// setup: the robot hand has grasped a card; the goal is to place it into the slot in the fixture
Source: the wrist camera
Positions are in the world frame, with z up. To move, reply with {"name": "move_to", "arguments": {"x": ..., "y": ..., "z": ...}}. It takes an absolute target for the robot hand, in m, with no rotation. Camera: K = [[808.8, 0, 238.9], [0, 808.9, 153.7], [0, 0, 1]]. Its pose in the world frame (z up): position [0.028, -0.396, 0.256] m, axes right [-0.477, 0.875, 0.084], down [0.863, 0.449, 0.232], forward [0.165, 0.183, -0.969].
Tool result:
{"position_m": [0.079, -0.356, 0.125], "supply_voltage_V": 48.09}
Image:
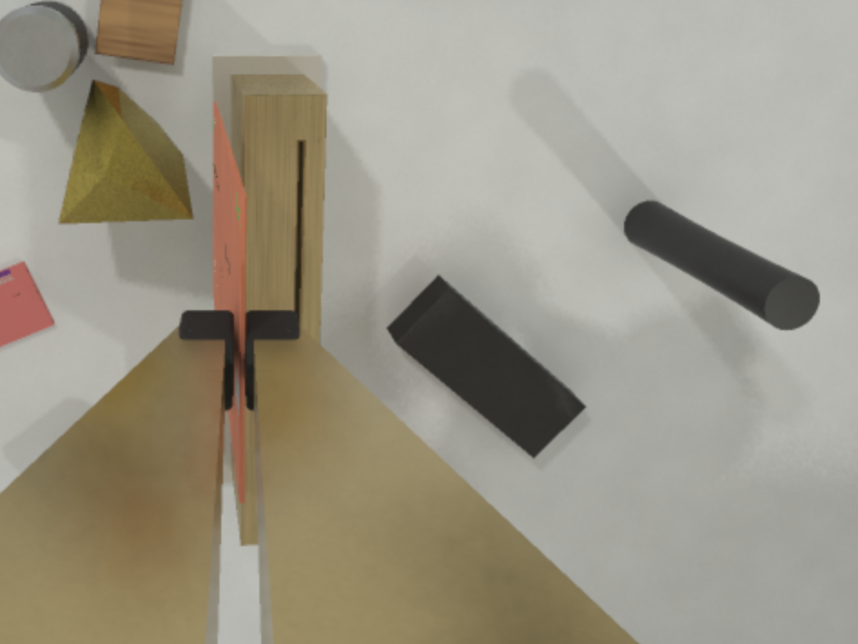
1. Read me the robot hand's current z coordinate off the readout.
0.125 m

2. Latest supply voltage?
48.09 V
